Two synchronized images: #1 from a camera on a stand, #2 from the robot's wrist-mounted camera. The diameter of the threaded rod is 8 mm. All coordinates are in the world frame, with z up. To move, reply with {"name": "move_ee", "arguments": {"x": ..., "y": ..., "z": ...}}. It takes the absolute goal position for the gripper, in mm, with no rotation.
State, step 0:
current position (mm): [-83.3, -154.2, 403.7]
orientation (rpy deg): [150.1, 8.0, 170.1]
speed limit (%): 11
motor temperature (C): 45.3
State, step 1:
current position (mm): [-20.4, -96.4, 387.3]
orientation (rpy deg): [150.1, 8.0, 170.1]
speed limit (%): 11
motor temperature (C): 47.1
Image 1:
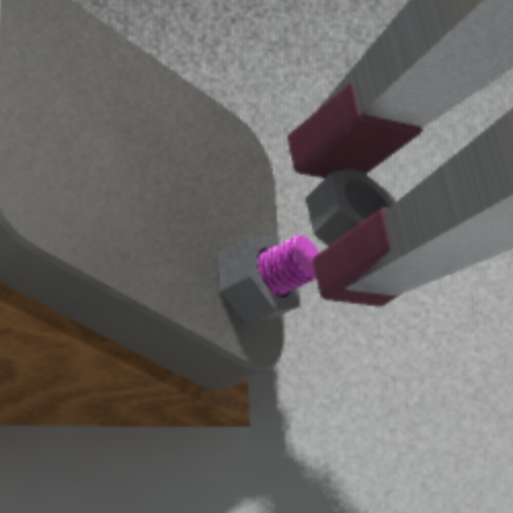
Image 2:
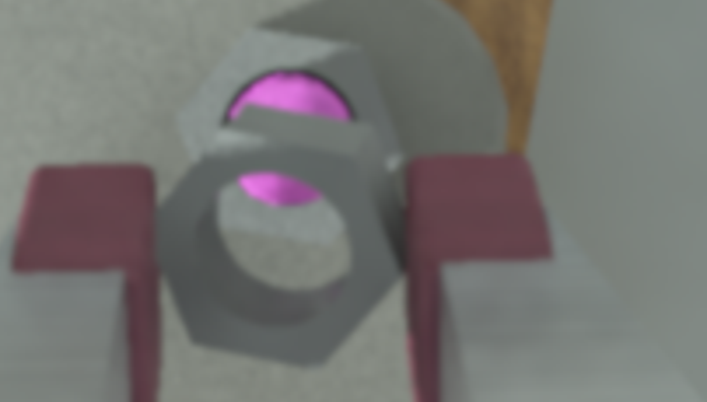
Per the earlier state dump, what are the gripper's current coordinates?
[-20.4, -96.4, 387.3]

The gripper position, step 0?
[-83.3, -154.2, 403.7]
